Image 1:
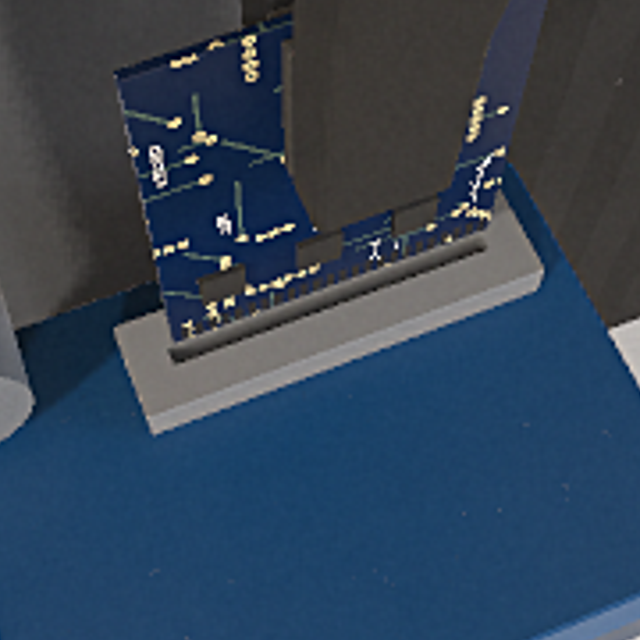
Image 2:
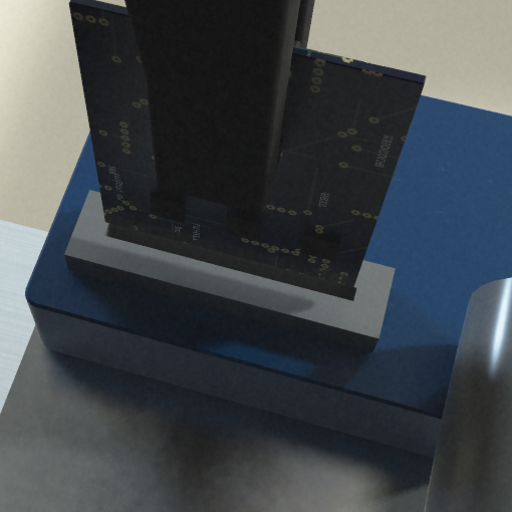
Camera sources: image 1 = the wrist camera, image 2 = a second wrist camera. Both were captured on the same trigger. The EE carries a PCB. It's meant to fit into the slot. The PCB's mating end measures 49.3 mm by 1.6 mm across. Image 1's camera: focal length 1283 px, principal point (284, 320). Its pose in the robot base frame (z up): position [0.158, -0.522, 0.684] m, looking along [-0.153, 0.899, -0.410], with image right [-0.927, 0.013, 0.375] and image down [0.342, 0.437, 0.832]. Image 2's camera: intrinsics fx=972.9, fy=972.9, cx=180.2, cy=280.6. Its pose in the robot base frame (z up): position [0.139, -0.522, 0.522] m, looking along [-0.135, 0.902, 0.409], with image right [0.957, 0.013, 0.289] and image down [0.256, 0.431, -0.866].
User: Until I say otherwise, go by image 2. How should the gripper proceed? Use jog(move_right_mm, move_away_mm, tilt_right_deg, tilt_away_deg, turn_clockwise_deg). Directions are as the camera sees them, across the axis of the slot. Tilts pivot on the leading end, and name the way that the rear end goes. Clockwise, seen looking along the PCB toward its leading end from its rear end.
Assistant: jog(0.2, 0.2, 0, 0, 0)
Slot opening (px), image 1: (330, 298)
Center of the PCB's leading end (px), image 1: (331, 281)
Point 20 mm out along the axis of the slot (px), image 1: (333, 230)
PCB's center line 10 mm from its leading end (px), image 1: (333, 247)
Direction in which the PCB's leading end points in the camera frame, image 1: [0.01, 0.43, 0.90]
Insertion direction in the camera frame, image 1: [0.01, 0.44, 0.90]
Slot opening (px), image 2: (228, 261)
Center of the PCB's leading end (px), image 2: (228, 251)
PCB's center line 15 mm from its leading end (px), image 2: (231, 212)
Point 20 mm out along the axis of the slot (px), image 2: (232, 210)
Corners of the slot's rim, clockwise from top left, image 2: (108, 223), (357, 287), (353, 301), (104, 235)
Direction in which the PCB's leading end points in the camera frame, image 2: [0.01, 0.43, 0.90]
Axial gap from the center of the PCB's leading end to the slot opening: 5 mm
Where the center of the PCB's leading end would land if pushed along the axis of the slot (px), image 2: (227, 262)
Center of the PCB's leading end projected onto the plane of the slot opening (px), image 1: (330, 296)
